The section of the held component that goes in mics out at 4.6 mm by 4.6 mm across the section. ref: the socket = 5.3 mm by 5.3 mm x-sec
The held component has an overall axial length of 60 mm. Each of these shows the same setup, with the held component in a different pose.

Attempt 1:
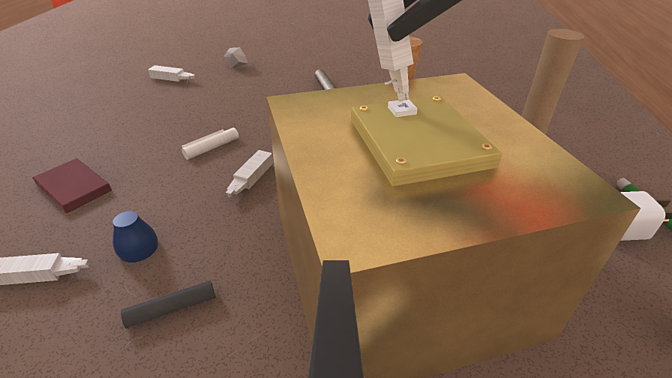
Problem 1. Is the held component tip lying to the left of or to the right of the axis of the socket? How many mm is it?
0.0 mm

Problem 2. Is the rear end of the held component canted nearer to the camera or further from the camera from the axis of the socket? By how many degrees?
further, 8 degrees
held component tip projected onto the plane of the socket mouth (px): [402, 105]
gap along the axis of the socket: 3.1 mm

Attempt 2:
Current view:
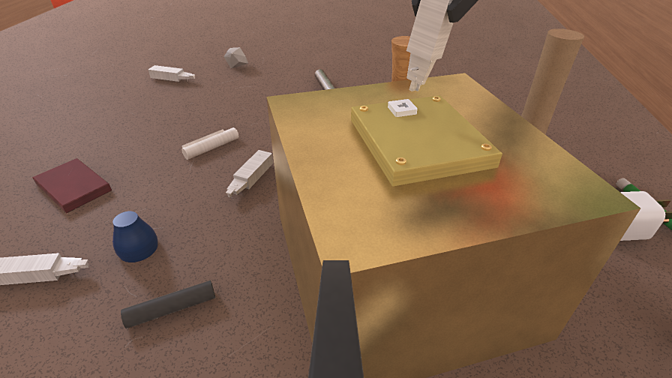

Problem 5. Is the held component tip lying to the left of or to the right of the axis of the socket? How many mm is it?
right, 4.3 mm

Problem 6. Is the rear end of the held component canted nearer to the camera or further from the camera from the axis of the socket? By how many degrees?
further, 5 degrees
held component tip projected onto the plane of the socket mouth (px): [410, 109]
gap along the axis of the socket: 11.2 mm

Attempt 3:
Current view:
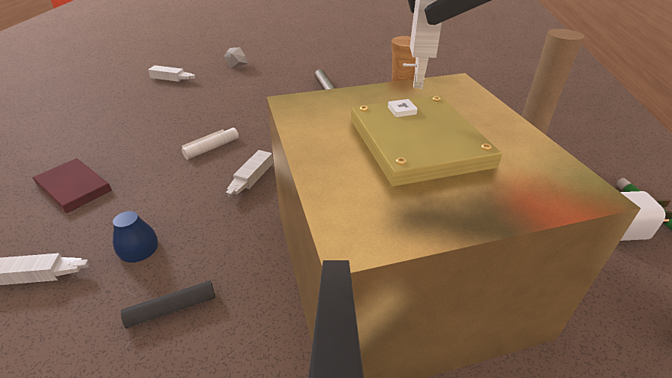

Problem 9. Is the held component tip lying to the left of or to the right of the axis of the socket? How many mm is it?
right, 6.6 mm

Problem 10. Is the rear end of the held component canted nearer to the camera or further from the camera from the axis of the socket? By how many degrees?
0 degrees
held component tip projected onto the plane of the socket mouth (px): [414, 107]
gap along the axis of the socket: 11.6 mm

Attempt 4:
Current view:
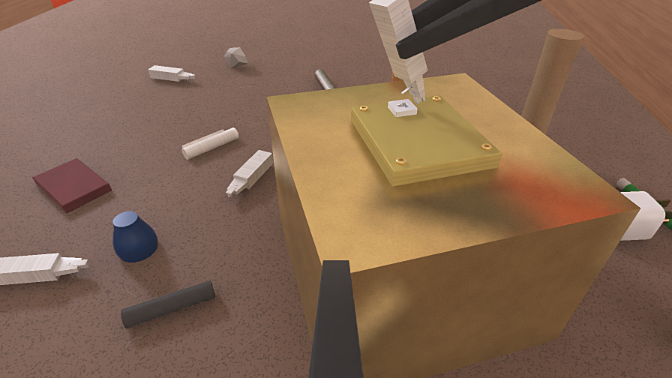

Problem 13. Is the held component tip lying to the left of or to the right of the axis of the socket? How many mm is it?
right, 8.8 mm

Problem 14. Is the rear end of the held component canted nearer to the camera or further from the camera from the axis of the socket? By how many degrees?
nearer, 12 degrees
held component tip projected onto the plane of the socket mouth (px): [419, 103]
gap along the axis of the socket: 1.1 mm
